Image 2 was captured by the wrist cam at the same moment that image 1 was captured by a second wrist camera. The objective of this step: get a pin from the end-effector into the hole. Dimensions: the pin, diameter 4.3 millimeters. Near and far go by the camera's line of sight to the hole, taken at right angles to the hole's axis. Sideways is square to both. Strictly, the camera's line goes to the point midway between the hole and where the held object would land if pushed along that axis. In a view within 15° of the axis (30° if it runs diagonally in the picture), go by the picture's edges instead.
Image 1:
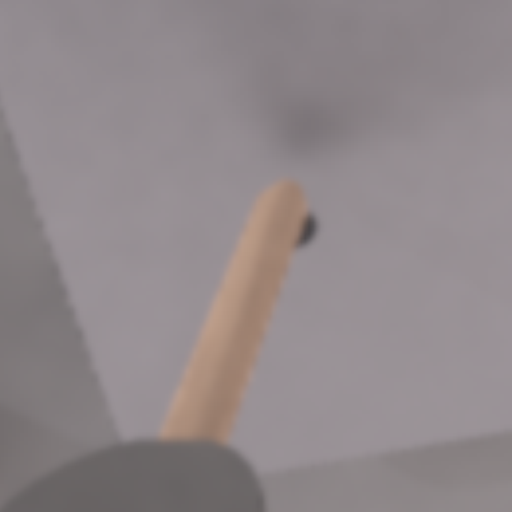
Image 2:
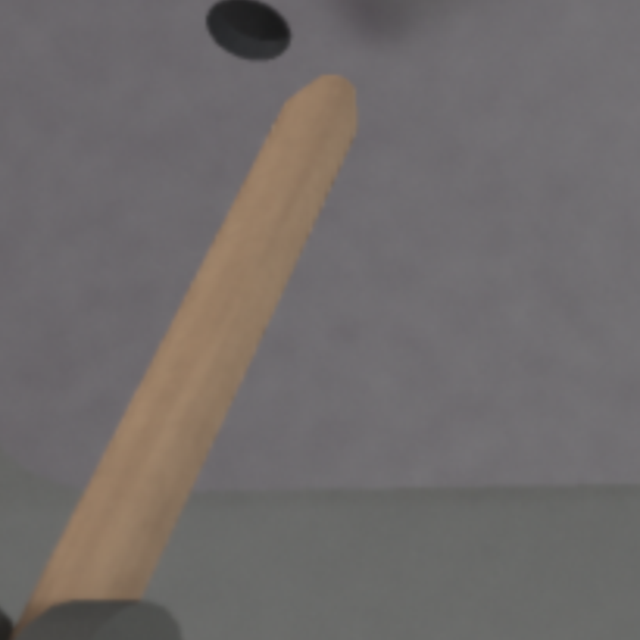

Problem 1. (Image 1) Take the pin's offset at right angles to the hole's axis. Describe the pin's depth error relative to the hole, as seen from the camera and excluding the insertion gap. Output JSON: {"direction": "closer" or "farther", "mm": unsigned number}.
{"direction": "closer", "mm": 6.1}
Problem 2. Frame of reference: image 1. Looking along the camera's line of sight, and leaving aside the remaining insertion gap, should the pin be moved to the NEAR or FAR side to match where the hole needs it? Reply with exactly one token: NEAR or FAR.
FAR
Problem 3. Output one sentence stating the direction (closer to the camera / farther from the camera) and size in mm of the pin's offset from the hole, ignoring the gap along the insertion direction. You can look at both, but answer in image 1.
The pin is 6.1 mm closer to the camera.
